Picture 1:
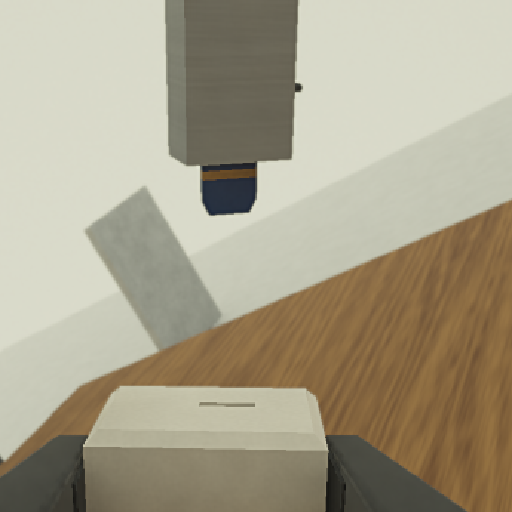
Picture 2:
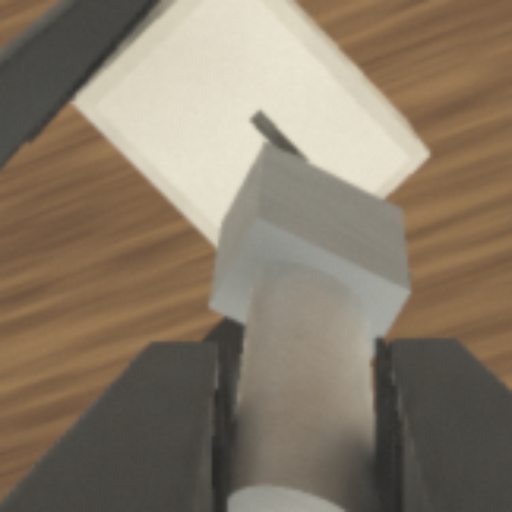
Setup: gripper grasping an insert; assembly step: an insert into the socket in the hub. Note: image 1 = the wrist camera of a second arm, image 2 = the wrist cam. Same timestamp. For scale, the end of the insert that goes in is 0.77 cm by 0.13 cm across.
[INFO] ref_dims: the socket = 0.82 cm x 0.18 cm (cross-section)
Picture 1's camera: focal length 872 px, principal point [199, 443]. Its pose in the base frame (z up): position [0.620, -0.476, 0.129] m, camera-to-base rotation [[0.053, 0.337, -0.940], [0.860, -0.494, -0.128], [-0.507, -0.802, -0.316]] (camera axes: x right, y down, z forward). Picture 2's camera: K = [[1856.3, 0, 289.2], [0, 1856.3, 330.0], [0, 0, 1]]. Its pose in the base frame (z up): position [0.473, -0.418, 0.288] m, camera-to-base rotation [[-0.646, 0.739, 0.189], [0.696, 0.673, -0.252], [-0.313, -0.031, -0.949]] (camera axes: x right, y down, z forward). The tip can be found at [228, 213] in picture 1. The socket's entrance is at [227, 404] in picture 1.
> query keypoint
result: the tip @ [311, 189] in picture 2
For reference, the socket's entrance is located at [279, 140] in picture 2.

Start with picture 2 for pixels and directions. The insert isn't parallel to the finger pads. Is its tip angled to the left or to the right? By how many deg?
1° right
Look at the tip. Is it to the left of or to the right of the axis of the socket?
Right
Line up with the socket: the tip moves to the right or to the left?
Left
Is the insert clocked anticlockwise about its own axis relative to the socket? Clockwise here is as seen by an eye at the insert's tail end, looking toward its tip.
Yes
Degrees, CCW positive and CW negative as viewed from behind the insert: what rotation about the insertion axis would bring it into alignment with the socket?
-20°
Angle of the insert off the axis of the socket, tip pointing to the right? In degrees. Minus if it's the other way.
6
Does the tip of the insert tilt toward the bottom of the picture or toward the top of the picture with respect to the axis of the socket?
Up
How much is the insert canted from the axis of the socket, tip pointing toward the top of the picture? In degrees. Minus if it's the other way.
6
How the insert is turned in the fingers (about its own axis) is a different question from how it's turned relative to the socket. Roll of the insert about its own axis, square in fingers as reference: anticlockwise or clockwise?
Clockwise
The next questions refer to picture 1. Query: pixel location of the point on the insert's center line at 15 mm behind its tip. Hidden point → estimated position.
[229, 98]
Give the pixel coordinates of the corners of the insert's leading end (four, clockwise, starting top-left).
[207, 214], [247, 211], [249, 213], [209, 216]
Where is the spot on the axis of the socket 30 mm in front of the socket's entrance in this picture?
[229, 194]
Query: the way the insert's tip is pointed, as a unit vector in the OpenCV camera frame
[0.01, 0.89, 0.46]
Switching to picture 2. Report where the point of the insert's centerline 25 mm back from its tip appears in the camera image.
[309, 286]
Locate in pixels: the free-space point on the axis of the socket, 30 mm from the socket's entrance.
[302, 207]
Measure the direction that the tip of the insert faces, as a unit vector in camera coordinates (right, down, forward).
[0.02, -0.40, 0.91]
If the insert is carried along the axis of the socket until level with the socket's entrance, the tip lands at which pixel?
[289, 130]
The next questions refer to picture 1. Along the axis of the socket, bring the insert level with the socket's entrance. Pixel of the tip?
[227, 401]
